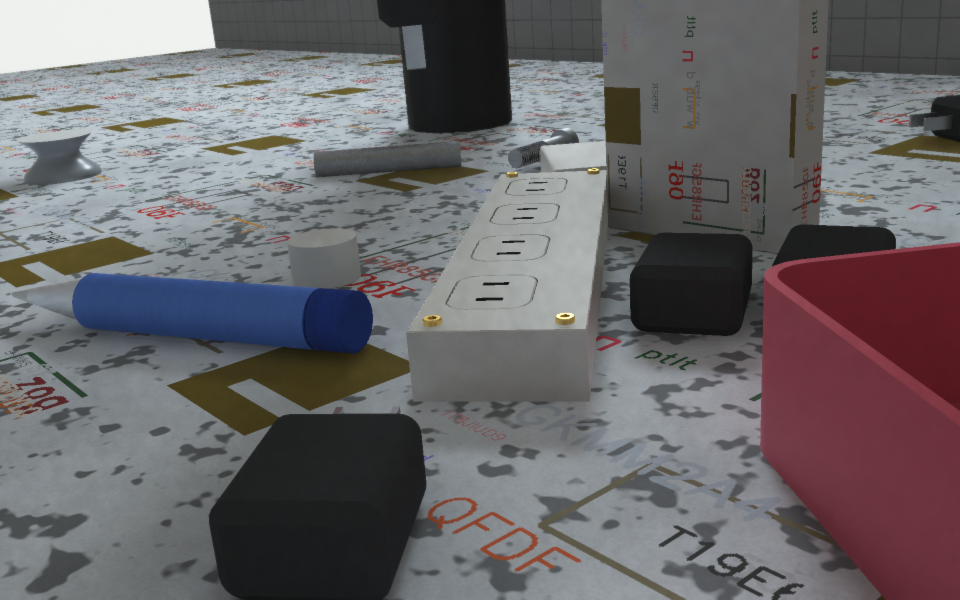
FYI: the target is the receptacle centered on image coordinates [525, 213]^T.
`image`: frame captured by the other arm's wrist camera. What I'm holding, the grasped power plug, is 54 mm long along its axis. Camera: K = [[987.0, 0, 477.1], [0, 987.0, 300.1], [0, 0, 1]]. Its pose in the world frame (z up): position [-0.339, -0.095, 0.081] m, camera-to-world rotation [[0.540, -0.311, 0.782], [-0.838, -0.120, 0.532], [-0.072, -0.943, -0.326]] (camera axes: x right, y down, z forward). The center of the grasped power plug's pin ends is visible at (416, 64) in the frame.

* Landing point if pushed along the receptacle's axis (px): (429, 218)
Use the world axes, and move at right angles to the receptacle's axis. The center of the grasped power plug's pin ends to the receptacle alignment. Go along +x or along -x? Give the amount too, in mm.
+x, 16 mm
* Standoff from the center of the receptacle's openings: 53 mm
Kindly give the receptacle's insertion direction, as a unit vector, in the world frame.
[0.00, 0.00, -1.00]
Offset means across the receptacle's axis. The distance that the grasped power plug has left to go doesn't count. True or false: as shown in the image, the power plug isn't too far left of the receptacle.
False
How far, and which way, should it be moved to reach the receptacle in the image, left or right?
33 mm right
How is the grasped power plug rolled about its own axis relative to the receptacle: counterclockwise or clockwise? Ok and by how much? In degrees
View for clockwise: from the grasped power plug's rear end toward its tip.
Counterclockwise, 13°
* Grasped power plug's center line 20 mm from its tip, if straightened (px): (410, 2)
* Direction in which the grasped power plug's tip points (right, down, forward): [0.09, 0.90, 0.43]
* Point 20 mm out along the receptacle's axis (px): (522, 156)
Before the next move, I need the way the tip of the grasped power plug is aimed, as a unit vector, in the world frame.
[0.11, 0.05, -0.99]
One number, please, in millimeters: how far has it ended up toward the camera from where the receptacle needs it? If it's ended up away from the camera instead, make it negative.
-4 mm
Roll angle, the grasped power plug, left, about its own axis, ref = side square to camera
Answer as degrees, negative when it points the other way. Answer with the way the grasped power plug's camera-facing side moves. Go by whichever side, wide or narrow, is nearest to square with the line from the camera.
-1
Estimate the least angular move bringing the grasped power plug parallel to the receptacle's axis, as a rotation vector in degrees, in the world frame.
[-3, 6, 0]
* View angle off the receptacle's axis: 76°
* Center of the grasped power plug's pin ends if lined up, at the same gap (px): (516, 58)
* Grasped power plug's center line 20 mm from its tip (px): (408, 3)
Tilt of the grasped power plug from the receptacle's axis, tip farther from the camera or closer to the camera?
Farther
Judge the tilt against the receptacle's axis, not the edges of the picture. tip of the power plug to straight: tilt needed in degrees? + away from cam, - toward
-7°
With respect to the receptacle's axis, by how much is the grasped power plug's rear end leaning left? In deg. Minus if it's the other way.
1
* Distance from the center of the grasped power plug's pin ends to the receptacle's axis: 34 mm
